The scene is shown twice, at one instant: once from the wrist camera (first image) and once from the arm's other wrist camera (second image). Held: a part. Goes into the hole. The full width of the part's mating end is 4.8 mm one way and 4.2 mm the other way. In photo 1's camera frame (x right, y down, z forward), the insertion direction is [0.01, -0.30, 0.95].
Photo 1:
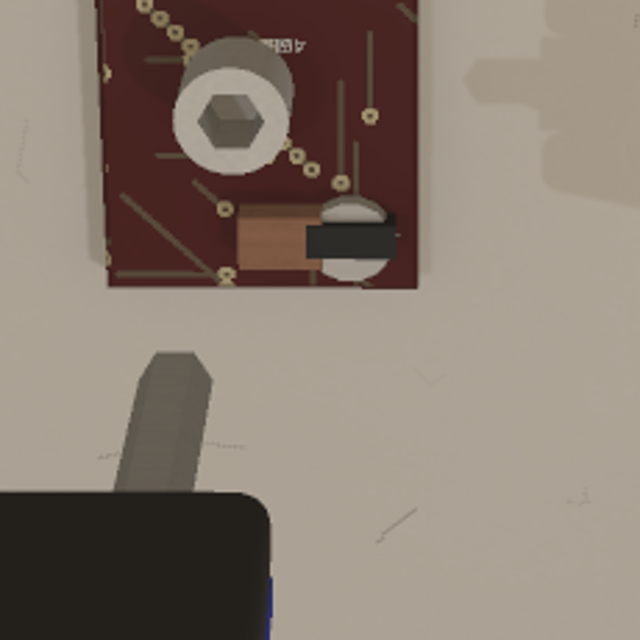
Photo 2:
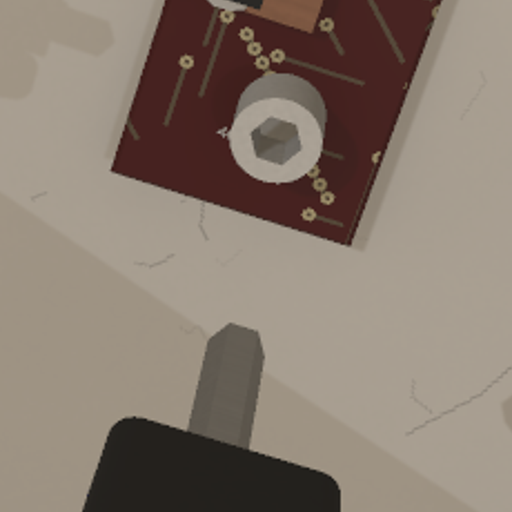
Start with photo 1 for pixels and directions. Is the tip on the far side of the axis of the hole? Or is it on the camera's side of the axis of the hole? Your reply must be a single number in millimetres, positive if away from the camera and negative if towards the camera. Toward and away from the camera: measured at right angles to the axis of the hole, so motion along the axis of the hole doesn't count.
0.0
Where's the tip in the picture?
(176, 377)
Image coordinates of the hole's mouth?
(230, 121)
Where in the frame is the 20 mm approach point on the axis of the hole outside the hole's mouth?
(208, 233)
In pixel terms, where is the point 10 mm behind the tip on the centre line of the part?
(158, 463)
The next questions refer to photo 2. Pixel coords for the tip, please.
(236, 346)
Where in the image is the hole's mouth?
(276, 141)
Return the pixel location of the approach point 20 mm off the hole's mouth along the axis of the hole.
(258, 230)
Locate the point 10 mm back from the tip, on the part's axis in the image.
(223, 415)
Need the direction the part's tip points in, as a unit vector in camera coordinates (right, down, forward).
[0.01, -0.30, 0.95]
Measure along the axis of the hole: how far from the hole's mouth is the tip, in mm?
40.3 mm
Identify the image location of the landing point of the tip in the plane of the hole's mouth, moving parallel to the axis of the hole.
(277, 141)
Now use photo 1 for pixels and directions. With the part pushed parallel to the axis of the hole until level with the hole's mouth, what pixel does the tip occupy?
(228, 121)
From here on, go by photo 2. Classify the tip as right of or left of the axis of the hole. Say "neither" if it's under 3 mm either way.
neither
